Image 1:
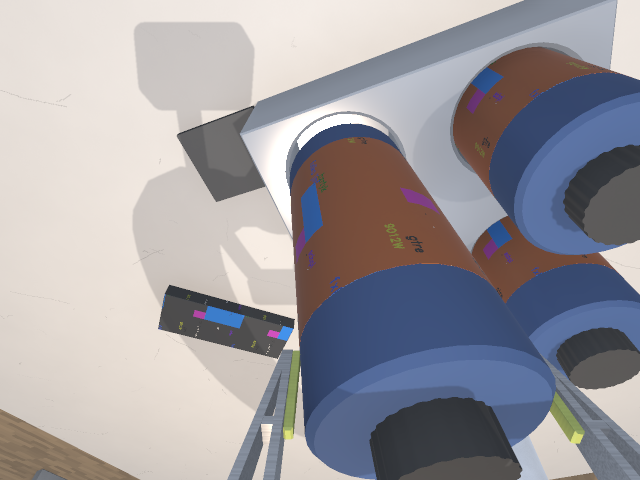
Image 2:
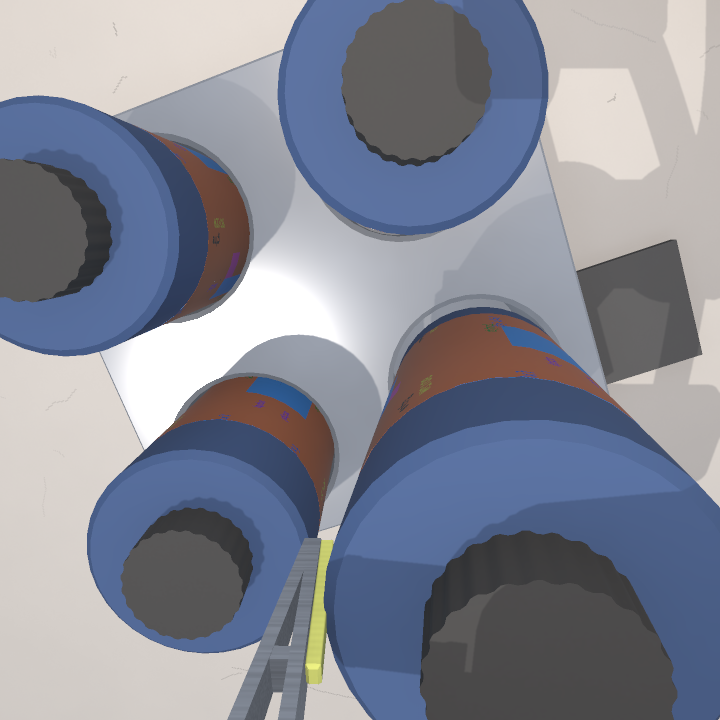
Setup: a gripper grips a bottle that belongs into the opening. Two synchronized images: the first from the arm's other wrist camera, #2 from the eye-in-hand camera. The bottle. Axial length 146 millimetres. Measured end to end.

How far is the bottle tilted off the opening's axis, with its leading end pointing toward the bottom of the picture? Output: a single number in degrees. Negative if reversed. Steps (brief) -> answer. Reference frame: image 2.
Leading end at (480, 390)
50 mm back along its center line: (489, 435)
If it were straight, that would be at (510, 437)
The difference has a component of 1.5 px toward the top of the picture
At about 3.35 px/mm, that's 1.5 / 3.35 = 0.4 mm
Its rear end leans asin(0.4 / 50) = 0° that way
=> 0
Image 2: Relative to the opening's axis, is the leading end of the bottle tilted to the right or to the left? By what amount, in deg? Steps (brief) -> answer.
Leading end at (480, 390)
50 mm back along its center line: (489, 435)
If it were straight, that would be at (510, 437)
The difference has a component of 20.4 px to the left
At about 3.55 px/mm, that's 20.4 / 3.55 = 5.7 mm
Its rear end leans asin(5.7 / 50) = 7° that way, so its leading end points to the right
=> right, 7 degrees
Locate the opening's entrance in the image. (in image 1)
(345, 172)
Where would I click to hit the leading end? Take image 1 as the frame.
(346, 178)
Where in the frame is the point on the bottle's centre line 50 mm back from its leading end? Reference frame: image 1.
(364, 232)
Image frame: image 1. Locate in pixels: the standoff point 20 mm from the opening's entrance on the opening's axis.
(347, 189)
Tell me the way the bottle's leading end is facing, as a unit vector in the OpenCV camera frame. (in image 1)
[-0.10, -0.60, 0.80]
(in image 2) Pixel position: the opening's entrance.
(477, 383)
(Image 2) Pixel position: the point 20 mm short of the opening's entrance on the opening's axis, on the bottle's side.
(486, 398)
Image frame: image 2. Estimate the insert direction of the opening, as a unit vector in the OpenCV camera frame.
[0.02, -0.22, 0.98]
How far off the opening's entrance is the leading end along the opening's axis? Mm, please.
8.2 mm
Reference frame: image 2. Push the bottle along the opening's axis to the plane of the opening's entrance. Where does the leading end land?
(476, 384)
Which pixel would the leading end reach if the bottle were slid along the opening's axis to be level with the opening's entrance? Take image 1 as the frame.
(345, 172)
